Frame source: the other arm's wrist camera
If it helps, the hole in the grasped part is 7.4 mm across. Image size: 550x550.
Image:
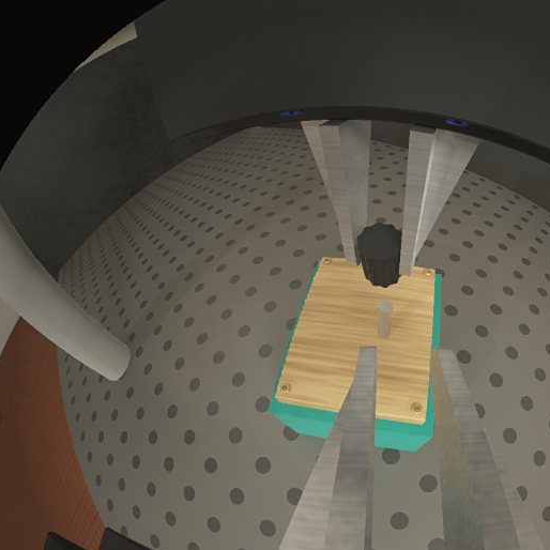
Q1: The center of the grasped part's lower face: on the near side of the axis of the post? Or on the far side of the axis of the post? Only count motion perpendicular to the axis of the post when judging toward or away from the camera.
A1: Near side
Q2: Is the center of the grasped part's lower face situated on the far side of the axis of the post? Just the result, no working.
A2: No
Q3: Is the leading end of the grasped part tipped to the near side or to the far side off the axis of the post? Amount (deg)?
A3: Far side, 17°
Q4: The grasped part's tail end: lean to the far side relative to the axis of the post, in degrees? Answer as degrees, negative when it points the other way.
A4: -17
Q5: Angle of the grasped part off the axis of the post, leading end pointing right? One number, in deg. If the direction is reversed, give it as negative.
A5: 4
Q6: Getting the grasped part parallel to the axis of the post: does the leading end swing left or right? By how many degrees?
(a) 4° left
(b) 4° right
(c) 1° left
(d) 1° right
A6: a
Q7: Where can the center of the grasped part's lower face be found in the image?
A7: (383, 270)
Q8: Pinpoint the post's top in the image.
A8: (385, 306)
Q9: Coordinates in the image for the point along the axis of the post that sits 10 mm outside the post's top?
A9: (386, 293)
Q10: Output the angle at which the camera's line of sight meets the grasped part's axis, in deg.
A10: 28°
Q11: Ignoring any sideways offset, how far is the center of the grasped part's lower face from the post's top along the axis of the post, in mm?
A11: 29 mm
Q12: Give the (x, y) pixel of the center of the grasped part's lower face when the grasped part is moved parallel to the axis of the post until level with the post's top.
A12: (381, 312)
